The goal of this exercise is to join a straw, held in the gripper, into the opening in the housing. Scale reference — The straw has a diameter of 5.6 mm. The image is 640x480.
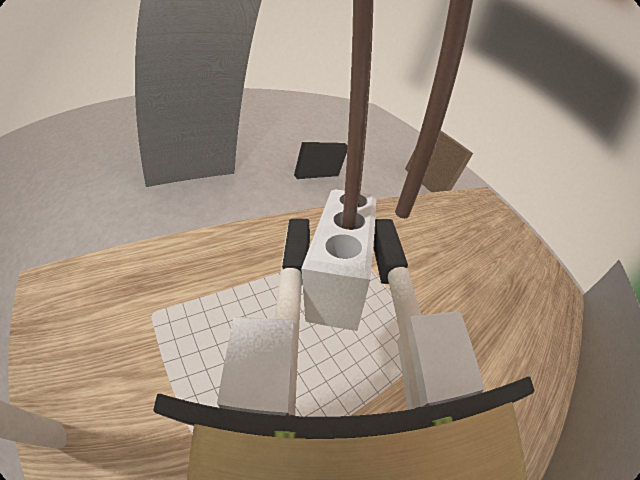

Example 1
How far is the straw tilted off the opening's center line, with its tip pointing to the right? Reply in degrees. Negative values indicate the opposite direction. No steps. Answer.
-5
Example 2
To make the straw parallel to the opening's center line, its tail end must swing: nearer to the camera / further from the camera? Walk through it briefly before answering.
If it were straight, the straw would be seen about 59° from end-on
It's seen about 52° from end-on
Its tail end leans 59 - 52 = 7° nearer to the camera, so its tip points further from the camera
Answer: Further
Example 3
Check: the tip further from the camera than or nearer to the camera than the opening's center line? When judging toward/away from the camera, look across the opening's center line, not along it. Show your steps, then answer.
Tip at (402,213), opening at (343,245)
Gap along the axis ≈ 10.2 mm
Pushed straight in, it lands at (396,234)
Its miss has a component of 20.5 px further from the camera
Scale that way ≈ 1.69 px/mm
Offset = 20.5 / 1.69 = 12.1 mm
Answer: Further
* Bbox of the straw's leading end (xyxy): [395, 208, 409, 218]
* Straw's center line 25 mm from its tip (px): (423,154)
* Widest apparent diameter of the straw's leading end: 15 px
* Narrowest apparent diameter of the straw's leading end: 9 px
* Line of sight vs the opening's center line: 49°
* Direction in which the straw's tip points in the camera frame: [-0.05, 0.66, 0.75]
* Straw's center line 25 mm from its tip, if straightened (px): (415,148)
